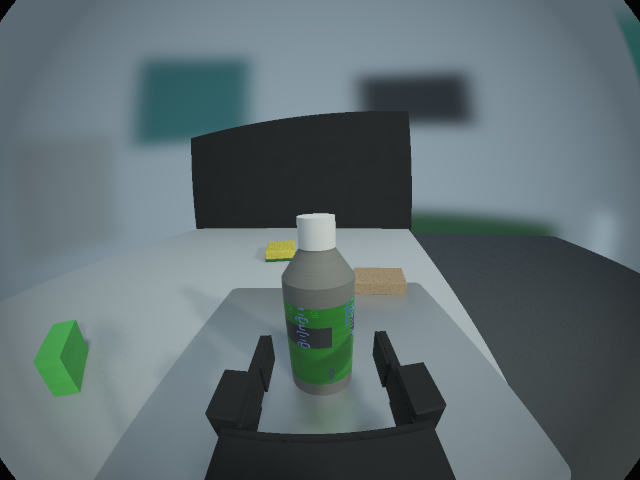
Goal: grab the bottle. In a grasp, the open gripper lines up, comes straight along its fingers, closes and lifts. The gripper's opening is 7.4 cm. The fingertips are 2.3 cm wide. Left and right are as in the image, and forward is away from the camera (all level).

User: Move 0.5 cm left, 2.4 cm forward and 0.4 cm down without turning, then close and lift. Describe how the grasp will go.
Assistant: It's held firmly, and lifts cleanly.

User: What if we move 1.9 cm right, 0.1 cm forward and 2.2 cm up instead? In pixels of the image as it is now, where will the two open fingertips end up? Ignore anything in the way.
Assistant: (296, 321) and (400, 315)

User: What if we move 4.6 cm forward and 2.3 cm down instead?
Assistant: (284, 337) and (362, 334)

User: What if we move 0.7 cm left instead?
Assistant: (264, 346) and (363, 344)

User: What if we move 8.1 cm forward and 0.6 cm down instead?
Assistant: (287, 304) and (358, 302)

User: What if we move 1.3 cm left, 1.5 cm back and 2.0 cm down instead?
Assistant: (257, 378) and (357, 377)

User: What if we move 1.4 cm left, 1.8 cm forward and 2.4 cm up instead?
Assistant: (256, 308) and (352, 306)

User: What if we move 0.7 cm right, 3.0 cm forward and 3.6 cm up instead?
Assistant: (282, 287) and (376, 283)

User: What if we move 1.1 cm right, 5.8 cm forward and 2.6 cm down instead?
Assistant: (296, 332) and (370, 328)
